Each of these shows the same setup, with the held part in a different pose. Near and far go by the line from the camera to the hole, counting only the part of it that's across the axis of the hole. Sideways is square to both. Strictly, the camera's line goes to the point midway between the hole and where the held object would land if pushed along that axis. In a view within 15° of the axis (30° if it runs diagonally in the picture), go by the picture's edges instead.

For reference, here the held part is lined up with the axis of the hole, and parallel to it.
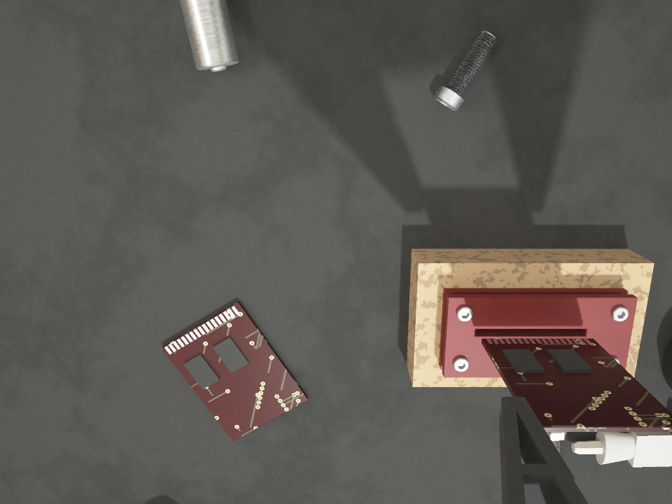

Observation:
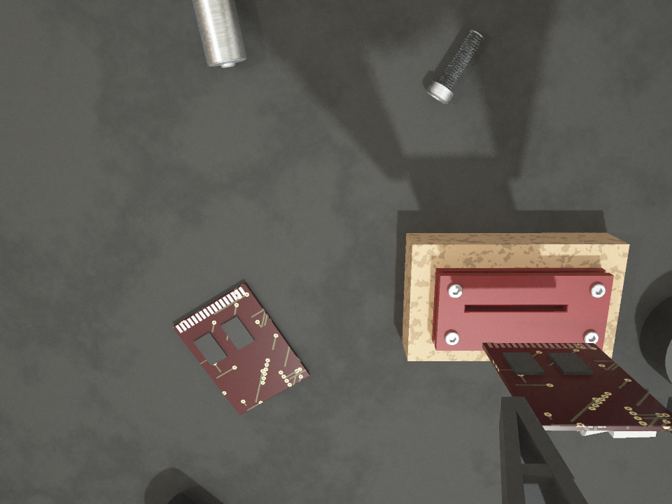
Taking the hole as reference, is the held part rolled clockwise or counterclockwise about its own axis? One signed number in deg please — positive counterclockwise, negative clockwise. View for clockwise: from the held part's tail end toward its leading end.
0

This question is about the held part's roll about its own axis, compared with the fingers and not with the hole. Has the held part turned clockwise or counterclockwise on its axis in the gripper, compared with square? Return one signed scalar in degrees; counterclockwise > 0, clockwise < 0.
0

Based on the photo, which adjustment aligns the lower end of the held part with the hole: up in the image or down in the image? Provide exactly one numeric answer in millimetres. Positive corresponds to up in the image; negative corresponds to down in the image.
+4

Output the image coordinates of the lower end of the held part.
[537, 344]

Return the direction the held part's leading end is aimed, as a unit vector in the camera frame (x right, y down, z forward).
[0.01, -0.25, 0.97]

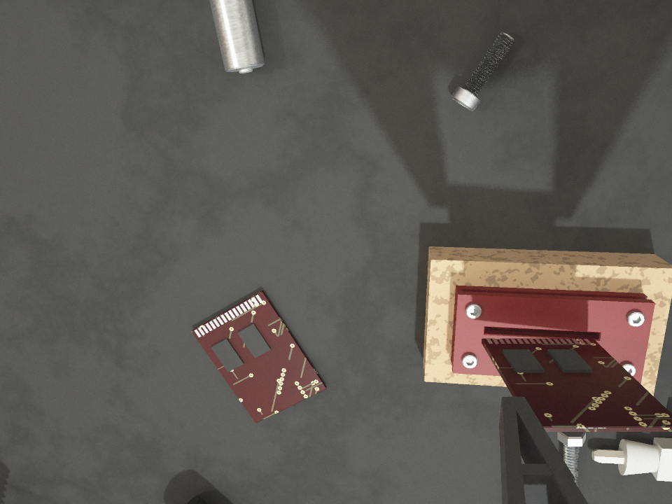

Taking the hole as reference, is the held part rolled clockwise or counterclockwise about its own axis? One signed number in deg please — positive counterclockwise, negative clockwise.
0

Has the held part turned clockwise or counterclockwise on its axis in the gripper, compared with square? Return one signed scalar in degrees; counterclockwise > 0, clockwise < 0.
0

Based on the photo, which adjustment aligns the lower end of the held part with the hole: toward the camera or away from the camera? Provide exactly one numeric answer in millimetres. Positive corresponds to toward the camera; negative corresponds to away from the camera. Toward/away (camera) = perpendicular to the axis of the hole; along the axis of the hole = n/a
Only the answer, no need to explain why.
-1

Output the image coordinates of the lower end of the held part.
[537, 340]

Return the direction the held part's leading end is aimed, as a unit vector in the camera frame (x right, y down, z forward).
[0.00, -0.29, 0.96]

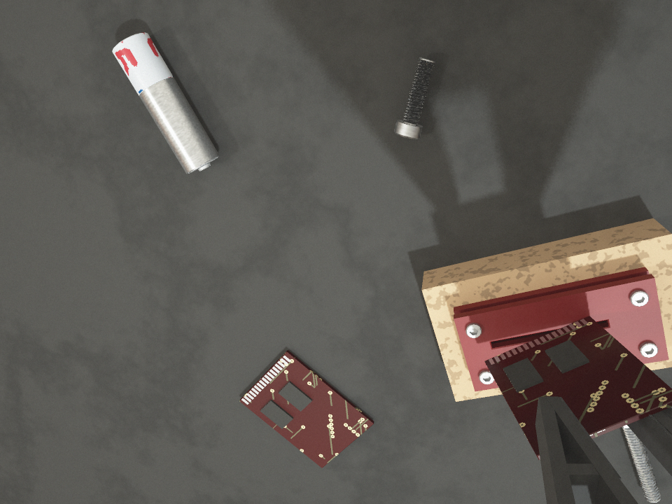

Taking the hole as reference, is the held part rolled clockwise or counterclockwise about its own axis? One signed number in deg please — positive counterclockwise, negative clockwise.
+8

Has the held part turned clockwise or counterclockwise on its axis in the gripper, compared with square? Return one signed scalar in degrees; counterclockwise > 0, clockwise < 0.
+26

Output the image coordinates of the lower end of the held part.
[536, 340]

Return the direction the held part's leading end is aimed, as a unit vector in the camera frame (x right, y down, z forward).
[0.00, -0.29, 0.96]

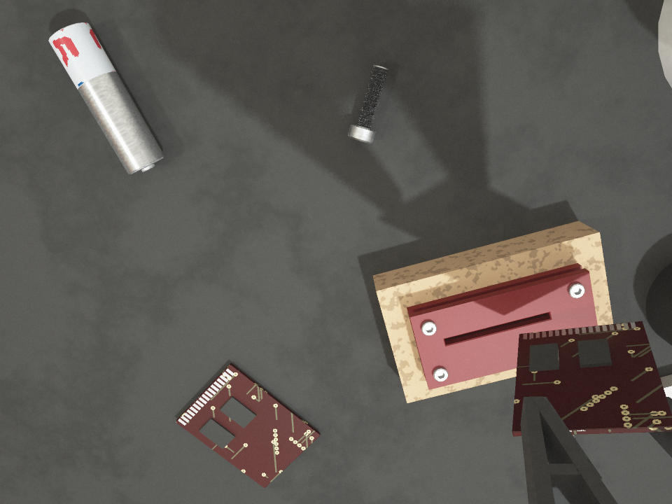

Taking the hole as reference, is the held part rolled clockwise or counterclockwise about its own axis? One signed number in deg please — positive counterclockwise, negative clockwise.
+2

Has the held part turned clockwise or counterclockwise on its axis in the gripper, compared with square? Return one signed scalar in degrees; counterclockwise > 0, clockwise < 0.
+19

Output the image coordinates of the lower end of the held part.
[578, 329]

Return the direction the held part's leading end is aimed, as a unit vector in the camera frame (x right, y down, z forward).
[0.33, -0.39, 0.86]

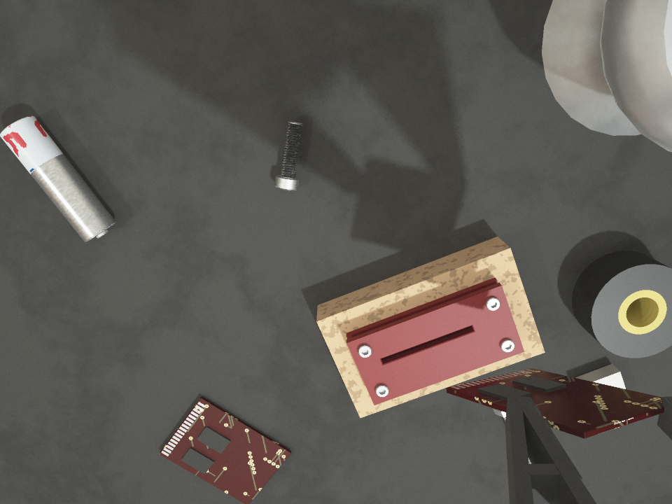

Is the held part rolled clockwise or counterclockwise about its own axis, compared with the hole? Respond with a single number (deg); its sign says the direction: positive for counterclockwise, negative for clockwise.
-22

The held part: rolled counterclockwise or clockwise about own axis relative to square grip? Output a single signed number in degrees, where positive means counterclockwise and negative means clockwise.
+4

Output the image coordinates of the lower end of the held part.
[490, 379]

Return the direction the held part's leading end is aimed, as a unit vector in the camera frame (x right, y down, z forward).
[-0.46, 0.01, 0.89]

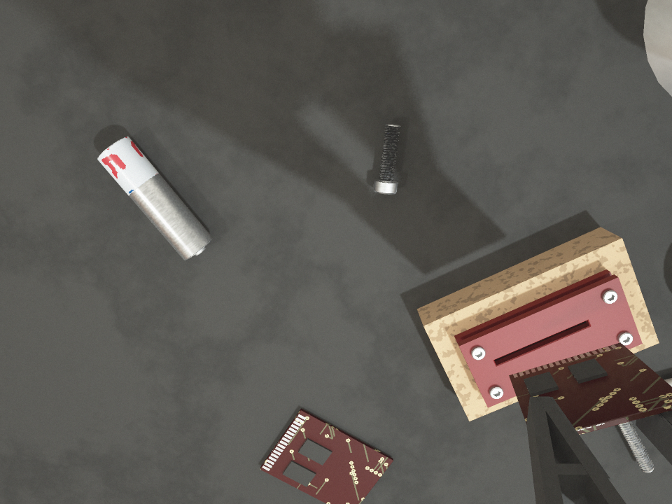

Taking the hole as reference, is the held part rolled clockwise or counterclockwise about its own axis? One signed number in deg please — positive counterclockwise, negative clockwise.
-4

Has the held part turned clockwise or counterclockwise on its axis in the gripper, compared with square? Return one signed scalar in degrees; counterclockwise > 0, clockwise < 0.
+21

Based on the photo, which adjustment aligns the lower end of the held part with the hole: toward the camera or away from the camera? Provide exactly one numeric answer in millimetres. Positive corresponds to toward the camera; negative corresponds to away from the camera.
-6

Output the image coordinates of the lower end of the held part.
[564, 361]

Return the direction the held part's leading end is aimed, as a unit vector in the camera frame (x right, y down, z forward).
[0.19, -0.12, 0.97]

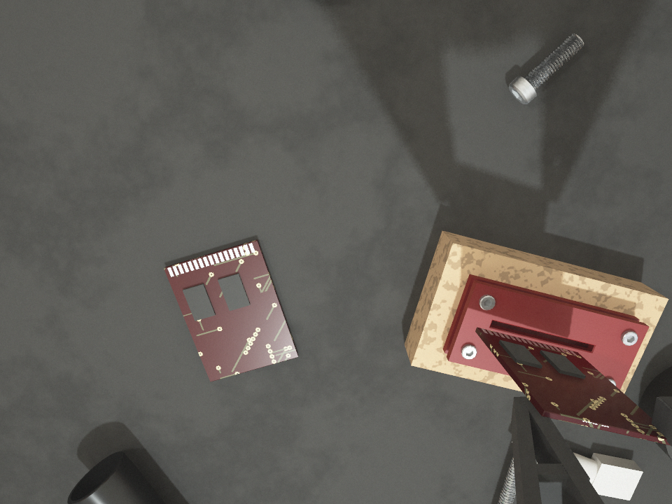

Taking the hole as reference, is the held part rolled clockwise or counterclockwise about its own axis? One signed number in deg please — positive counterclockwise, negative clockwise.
-1

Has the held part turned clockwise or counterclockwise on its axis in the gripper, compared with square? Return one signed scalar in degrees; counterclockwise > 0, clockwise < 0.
-16

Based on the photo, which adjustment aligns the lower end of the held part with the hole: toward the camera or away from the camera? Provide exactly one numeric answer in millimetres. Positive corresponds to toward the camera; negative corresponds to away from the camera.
-7

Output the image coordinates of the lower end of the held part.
[526, 341]

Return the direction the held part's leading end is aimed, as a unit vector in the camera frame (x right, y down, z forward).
[-0.08, -0.28, 0.96]
